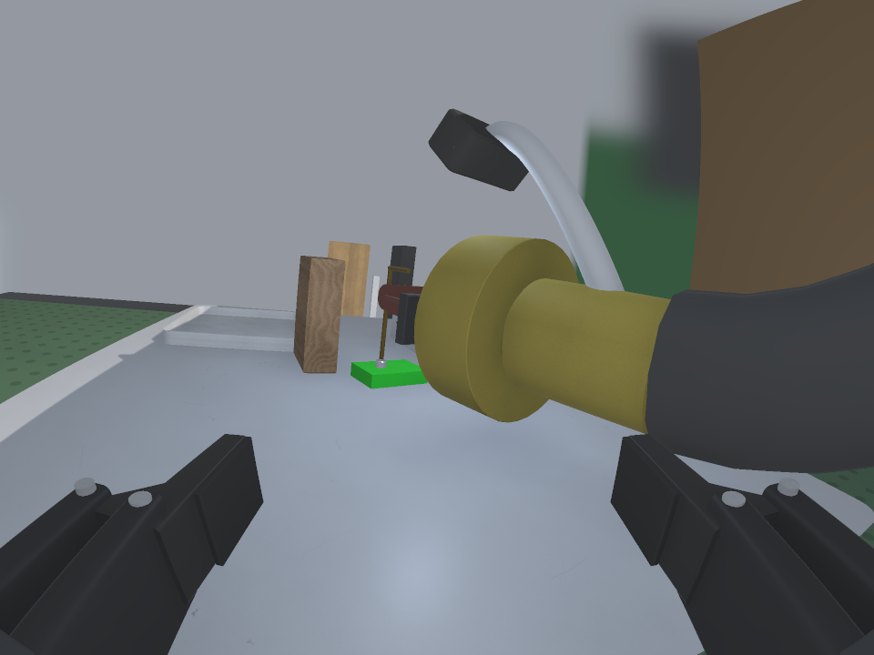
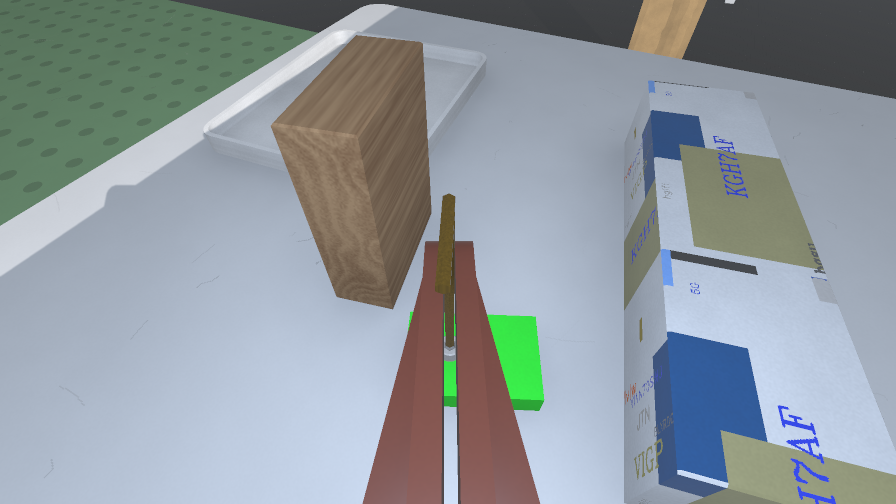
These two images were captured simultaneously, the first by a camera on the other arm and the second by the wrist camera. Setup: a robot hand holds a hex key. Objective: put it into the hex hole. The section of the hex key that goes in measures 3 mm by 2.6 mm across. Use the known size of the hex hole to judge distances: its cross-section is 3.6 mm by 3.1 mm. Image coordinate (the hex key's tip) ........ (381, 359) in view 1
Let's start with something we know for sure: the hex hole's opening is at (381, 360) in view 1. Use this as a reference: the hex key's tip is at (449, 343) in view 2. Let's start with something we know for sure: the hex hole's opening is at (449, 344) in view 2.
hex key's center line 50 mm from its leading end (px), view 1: (388, 283)
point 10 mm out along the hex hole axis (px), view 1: (382, 345)
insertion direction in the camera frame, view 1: [-0.12, 0.98, 0.16]
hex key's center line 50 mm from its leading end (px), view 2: (448, 237)
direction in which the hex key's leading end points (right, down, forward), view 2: [0.01, 0.64, 0.76]
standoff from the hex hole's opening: 0.5 mm
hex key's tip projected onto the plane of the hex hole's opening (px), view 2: (449, 344)
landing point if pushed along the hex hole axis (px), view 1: (381, 360)
